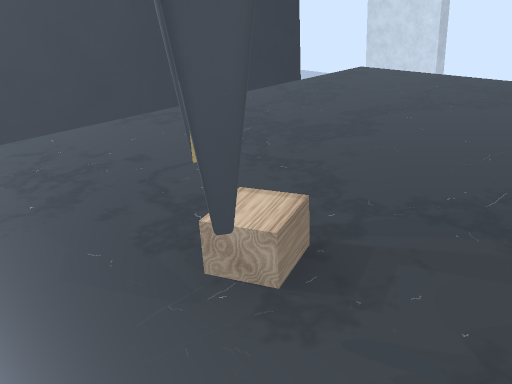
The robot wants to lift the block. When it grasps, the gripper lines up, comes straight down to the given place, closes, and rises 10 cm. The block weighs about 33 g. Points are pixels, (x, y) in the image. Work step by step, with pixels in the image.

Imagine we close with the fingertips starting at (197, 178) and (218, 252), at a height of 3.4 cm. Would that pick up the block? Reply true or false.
Way in: clear.
Between the pads: nothing. They close 0.4 cm short of it.
Answer: false
